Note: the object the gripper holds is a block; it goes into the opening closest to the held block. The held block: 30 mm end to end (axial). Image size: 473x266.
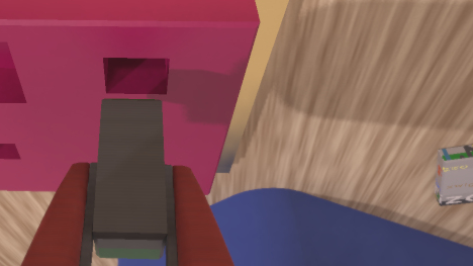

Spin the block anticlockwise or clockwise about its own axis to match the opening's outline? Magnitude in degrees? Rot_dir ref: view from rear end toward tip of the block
Anticlockwise, 1 deg

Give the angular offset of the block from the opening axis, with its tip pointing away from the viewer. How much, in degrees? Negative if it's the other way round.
1

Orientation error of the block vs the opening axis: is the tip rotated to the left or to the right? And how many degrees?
0 deg

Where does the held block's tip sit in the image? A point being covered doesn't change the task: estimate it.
(131, 112)

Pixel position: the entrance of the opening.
(136, 76)

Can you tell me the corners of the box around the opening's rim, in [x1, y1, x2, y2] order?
[102, 57, 169, 94]

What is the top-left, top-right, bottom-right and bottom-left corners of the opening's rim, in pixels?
(102, 57), (169, 58), (166, 94), (106, 93)

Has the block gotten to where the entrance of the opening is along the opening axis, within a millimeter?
No

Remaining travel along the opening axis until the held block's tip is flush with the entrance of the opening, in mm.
10.5 mm

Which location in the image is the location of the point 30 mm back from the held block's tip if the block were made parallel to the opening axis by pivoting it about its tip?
(128, 248)

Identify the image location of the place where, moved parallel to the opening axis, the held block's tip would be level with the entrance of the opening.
(132, 76)
